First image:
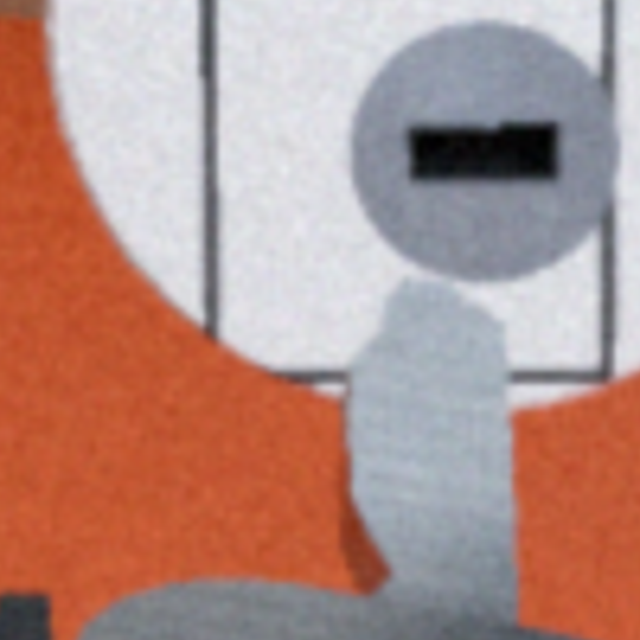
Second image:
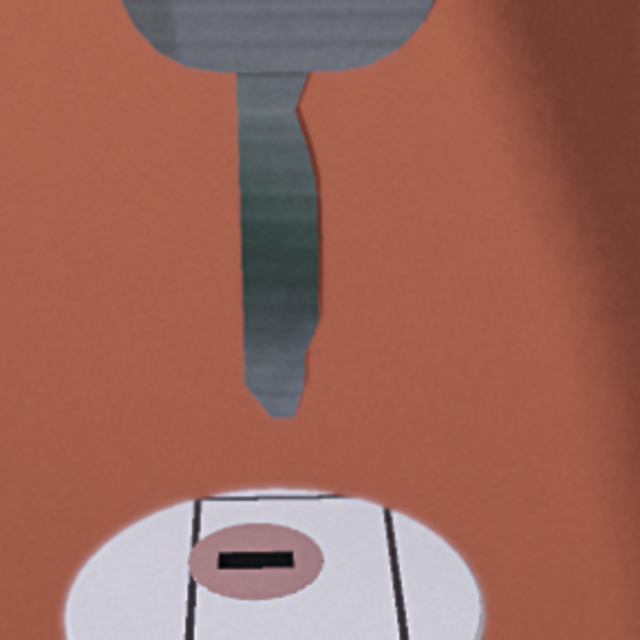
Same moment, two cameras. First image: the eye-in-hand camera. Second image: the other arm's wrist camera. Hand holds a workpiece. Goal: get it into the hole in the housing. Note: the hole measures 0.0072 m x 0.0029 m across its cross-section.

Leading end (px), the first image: x=422, y=305
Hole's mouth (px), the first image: x=484, y=152
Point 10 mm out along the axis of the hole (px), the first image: x=487, y=204
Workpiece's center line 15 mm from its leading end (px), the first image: x=422, y=466
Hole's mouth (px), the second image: x=255, y=560
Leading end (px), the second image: x=285, y=413
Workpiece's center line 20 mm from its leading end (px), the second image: x=281, y=188
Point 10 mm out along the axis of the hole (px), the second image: x=253, y=469
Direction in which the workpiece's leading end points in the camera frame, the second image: [0.03, 0.90, 0.44]
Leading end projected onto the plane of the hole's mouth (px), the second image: x=286, y=538
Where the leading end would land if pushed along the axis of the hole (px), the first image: x=422, y=228

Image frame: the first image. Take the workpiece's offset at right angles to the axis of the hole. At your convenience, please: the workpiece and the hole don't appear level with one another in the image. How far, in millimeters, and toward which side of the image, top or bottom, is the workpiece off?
Toward the bottom, 3.7 mm

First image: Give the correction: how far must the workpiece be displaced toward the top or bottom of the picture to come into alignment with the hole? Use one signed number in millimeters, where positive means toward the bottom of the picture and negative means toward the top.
-3.7 mm

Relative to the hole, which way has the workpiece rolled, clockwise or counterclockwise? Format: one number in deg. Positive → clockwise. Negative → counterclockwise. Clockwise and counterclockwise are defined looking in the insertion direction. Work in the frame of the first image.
12

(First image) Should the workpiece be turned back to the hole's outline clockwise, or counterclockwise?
counterclockwise

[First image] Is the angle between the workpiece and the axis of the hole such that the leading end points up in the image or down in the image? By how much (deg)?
10° up

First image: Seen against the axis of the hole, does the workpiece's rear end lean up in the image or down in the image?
Down

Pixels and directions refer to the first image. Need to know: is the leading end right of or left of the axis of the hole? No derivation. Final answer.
Left

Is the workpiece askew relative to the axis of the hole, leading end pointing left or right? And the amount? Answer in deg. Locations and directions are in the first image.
0°

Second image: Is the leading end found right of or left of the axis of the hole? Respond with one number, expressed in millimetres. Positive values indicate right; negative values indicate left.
2.9

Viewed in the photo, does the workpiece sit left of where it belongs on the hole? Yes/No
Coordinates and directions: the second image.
No
